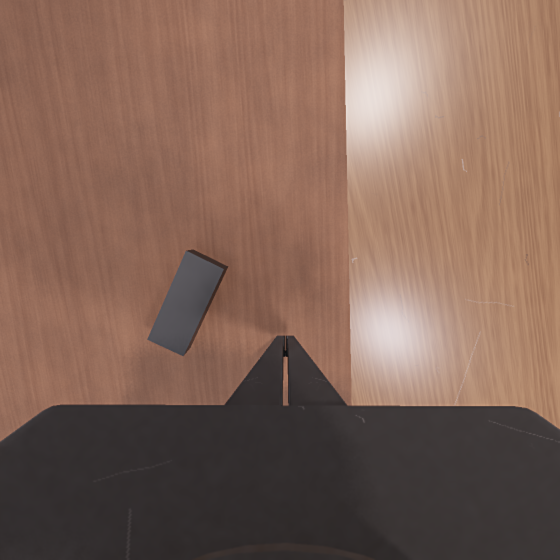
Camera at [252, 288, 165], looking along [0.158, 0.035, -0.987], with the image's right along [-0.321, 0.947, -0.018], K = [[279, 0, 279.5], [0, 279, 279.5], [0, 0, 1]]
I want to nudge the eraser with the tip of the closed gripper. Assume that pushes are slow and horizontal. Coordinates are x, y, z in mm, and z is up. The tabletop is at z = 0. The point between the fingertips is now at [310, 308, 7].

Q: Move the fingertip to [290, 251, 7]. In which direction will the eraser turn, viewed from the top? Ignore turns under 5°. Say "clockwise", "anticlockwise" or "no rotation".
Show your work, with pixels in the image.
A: The push goes from [285, 338] to [203, 275].
In the image, it goes mostly left.
The center of mass is at [188, 302].
The push's line passes above the center of mass.
Pushing left, above the center of mass, turns it counterclockwise.
Answer: anticlockwise
